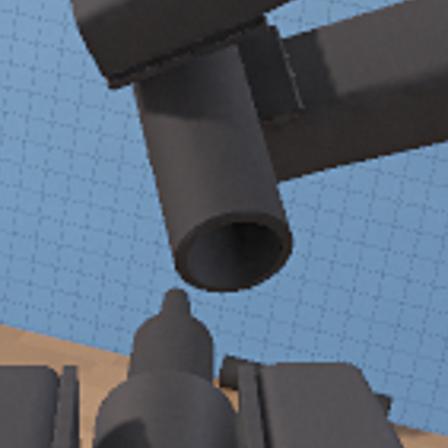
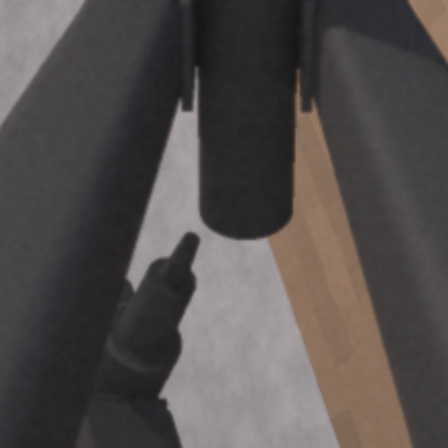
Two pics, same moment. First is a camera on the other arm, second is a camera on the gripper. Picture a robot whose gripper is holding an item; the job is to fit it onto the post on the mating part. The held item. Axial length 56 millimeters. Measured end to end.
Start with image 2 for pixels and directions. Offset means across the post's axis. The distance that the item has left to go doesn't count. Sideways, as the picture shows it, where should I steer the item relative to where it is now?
Further left
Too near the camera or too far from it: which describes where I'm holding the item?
Too near the camera.
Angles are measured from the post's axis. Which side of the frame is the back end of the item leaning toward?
Left
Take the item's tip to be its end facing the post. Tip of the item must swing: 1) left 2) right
1
